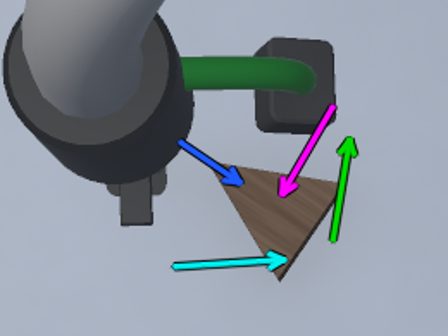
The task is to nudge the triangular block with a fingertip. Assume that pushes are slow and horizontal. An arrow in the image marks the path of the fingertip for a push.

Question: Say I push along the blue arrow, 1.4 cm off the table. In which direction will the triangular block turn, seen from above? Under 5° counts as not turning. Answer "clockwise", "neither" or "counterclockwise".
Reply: neither
